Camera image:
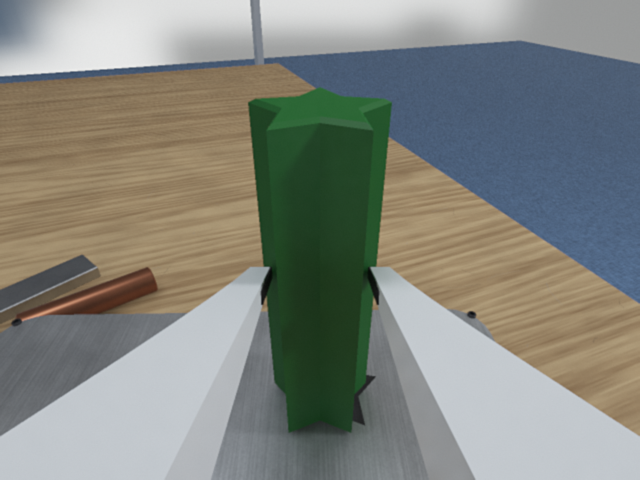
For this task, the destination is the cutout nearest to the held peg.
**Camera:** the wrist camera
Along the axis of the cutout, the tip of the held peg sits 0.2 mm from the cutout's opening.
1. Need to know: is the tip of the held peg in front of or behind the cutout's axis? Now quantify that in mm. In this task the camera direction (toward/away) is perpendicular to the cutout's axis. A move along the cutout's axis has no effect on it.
In front, 4.0 mm

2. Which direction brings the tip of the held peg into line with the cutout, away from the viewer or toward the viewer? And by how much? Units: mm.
Away, 4.0 mm

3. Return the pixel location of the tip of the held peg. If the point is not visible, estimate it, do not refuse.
(320, 397)

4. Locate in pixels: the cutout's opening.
(332, 389)

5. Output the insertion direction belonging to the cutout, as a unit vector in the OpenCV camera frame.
[0.00, 0.83, 0.55]

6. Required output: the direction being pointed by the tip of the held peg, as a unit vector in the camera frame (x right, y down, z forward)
[0.00, 0.83, 0.55]

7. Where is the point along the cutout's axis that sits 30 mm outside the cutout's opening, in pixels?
(333, 341)

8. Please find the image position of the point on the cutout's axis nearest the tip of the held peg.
(332, 389)

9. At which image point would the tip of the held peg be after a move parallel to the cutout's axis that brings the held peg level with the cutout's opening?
(320, 397)

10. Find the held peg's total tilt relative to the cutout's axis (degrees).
0°
